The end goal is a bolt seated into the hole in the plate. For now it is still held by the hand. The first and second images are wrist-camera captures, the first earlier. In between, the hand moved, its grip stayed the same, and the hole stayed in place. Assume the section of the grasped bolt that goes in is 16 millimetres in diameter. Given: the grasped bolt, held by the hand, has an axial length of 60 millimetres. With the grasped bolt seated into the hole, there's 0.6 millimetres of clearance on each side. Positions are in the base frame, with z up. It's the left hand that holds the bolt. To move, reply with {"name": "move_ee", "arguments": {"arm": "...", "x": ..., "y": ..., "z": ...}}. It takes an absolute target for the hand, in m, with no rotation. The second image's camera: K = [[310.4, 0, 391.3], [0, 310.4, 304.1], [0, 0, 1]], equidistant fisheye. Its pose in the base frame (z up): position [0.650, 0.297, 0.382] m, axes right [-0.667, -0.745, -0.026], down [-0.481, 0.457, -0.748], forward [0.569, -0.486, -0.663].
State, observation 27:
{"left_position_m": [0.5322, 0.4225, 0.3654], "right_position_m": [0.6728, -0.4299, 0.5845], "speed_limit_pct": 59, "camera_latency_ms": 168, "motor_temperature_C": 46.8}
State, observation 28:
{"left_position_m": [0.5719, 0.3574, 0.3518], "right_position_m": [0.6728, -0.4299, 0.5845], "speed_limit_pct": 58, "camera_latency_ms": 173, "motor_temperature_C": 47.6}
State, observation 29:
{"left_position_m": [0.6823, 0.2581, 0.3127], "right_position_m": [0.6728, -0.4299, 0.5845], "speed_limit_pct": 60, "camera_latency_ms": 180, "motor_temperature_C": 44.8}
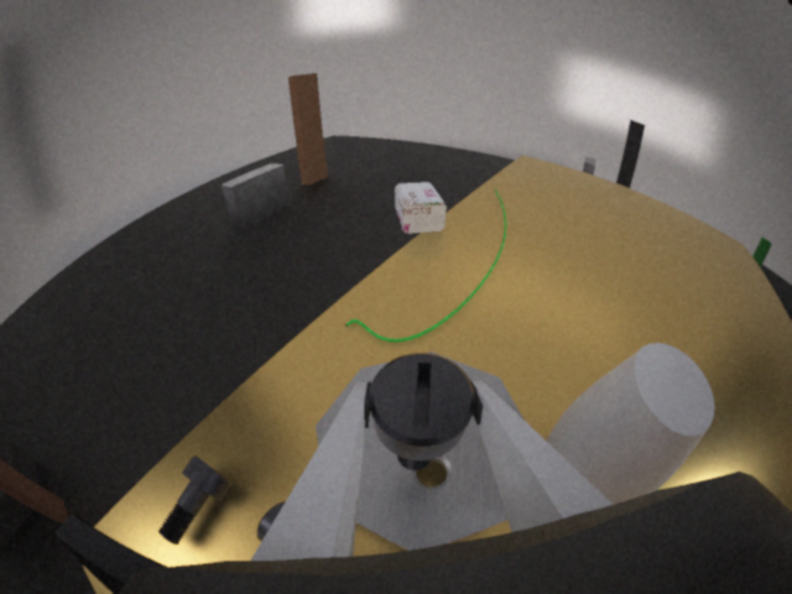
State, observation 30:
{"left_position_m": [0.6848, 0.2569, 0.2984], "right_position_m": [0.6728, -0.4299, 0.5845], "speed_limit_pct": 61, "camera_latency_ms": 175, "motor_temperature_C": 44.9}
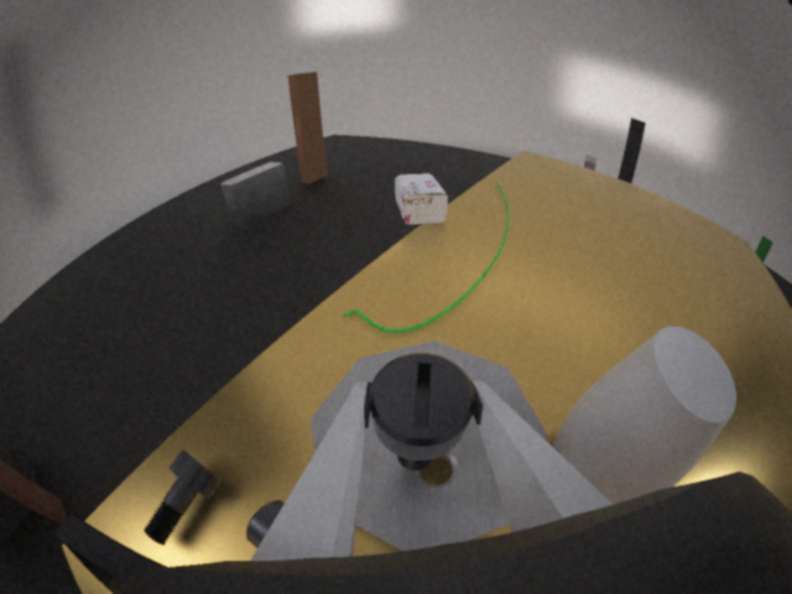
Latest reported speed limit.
61%
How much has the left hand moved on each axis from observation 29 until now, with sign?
[0.0025, -0.0012, -0.0143]
